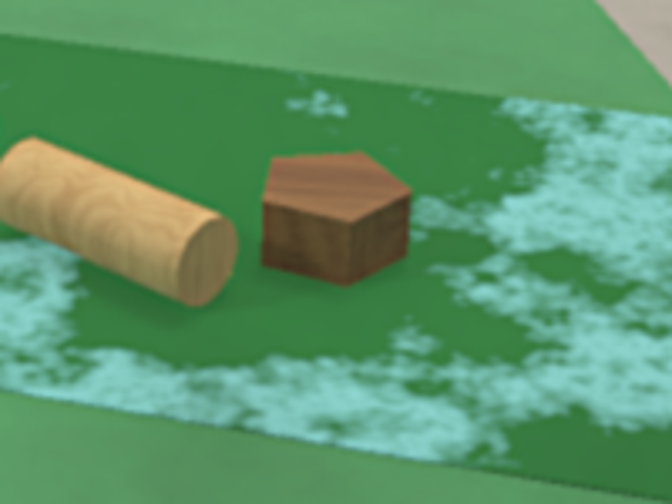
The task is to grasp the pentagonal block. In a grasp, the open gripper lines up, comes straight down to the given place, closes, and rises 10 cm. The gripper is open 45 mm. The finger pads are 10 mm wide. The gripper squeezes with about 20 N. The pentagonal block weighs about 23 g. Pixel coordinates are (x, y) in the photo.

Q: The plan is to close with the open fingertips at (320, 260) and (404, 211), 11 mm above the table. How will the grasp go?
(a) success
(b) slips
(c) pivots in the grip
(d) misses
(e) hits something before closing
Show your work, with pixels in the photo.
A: Way in: clear.
The fingers overlap it by 13 mm from their tips.
Width at the pads: 37 mm
Once gripped, the pads press on it about 20° from head-on.
Weight: about 23 g
Center of mass: (330, 216), 14 mm horizontally from the middle of where it's gripped
The pads can hold that.
Answer: a
